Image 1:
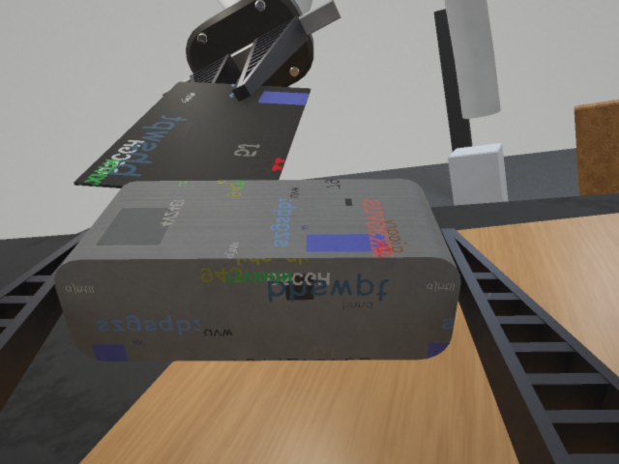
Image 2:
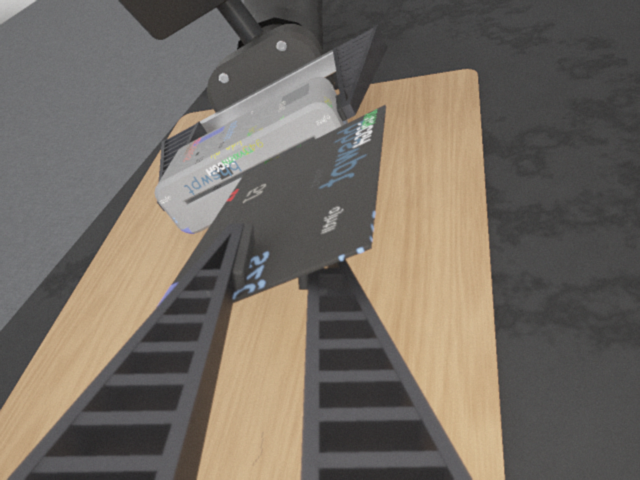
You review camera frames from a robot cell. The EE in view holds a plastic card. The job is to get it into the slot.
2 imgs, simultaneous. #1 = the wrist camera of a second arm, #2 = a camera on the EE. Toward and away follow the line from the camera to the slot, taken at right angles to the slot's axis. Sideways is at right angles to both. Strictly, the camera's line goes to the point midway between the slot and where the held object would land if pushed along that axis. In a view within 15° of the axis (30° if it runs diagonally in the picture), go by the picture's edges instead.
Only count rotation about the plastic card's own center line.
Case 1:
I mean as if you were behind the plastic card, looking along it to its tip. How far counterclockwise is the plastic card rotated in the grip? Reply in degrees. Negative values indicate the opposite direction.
28
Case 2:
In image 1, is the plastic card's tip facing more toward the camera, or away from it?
Toward
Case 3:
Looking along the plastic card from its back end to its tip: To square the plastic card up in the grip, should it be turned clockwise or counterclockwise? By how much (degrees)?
Clockwise, 28 degrees
